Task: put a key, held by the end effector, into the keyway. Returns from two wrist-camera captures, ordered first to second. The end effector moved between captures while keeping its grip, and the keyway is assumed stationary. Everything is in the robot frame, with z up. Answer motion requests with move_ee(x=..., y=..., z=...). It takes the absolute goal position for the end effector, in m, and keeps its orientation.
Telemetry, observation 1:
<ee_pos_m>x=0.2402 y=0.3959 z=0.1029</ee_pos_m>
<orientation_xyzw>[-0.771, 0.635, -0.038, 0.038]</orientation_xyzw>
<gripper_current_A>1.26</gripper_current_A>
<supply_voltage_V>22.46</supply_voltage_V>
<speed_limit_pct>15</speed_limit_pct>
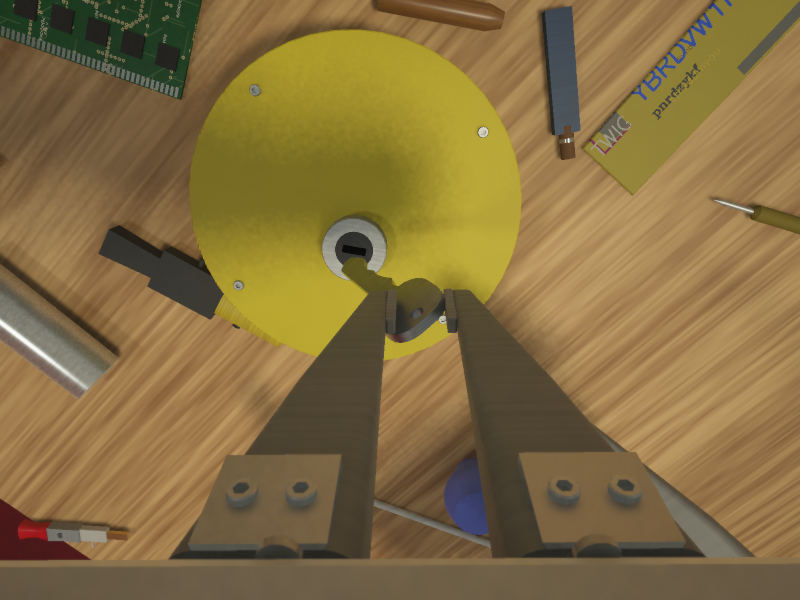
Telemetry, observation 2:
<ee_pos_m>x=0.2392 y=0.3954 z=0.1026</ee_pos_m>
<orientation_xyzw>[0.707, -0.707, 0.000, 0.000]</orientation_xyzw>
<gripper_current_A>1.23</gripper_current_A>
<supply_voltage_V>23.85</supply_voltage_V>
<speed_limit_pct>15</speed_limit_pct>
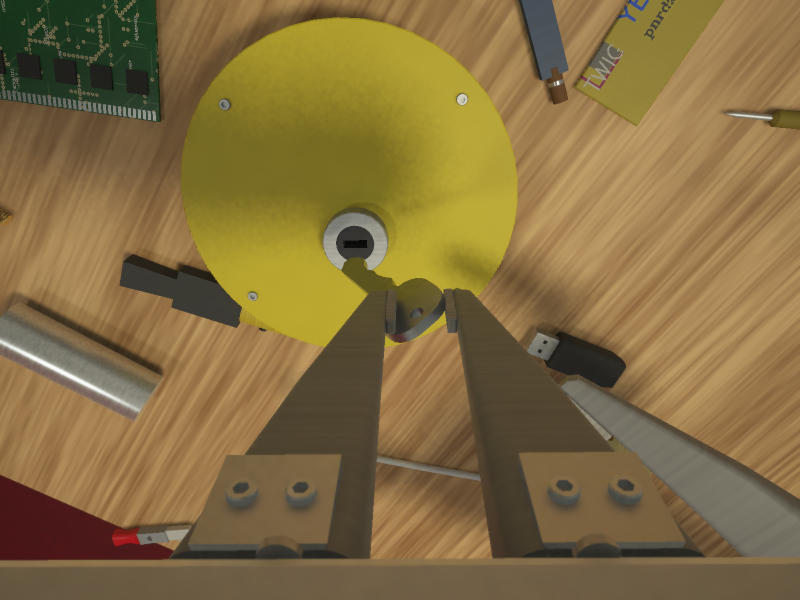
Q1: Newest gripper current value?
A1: 1.23 A

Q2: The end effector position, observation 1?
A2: x=0.2402 y=0.3959 z=0.1029
